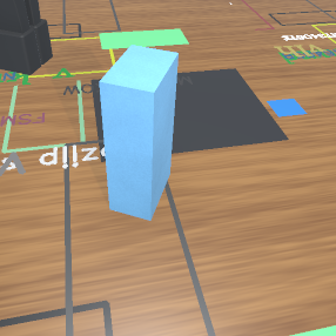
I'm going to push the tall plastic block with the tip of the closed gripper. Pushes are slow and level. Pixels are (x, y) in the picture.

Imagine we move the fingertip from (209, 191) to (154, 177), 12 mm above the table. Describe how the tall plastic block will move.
It slides along with almost no turn.
